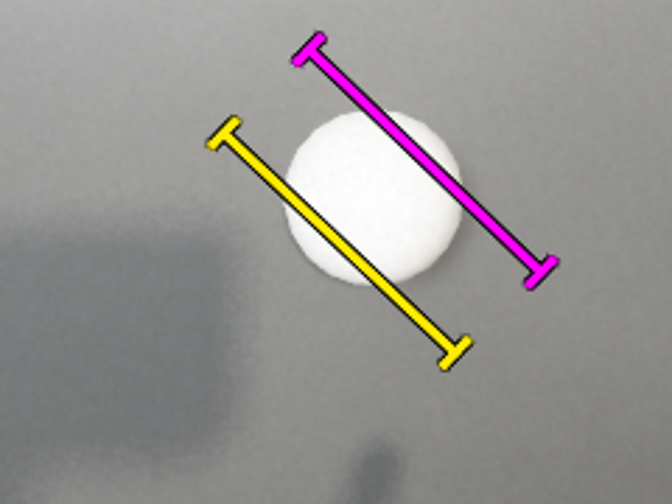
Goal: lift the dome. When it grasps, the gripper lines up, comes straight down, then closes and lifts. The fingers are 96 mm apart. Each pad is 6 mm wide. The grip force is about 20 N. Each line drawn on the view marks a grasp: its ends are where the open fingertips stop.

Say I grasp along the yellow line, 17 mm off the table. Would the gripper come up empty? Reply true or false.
true
